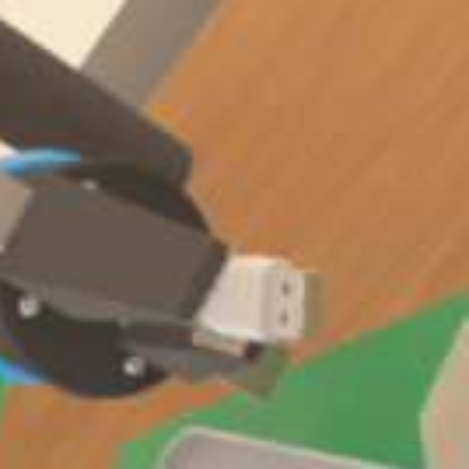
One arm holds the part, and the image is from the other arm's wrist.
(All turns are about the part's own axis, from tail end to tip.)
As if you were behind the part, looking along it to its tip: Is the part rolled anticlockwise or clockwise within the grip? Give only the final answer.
clockwise
